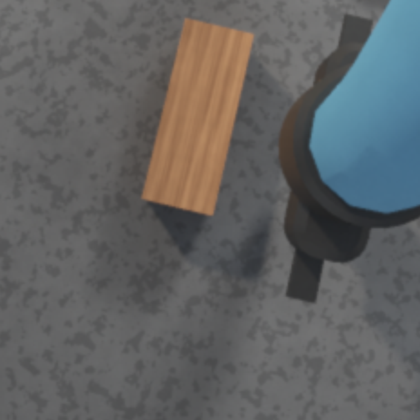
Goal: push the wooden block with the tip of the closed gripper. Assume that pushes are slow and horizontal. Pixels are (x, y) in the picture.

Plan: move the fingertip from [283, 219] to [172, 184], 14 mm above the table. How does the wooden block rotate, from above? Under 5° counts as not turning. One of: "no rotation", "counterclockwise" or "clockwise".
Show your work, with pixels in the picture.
In the picture, it goes mostly left.
The center of mass is at [197, 118].
The push's line passes below the center of mass.
Pushing left, below the center of mass, turns it clockwise.
Answer: clockwise
